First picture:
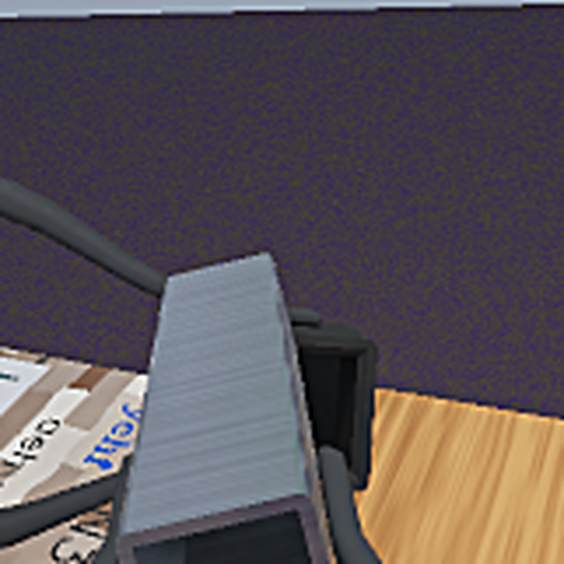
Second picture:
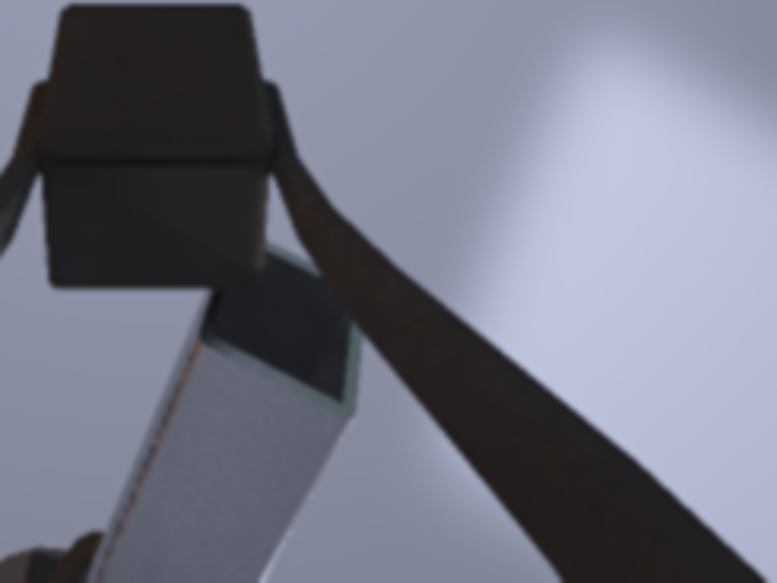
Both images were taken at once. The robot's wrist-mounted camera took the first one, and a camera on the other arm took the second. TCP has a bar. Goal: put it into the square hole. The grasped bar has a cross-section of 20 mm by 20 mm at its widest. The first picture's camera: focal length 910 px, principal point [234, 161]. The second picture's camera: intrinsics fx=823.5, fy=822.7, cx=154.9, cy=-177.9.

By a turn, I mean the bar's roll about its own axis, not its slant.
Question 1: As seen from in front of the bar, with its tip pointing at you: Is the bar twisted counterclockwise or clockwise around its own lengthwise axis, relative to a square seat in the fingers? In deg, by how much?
13° clockwise
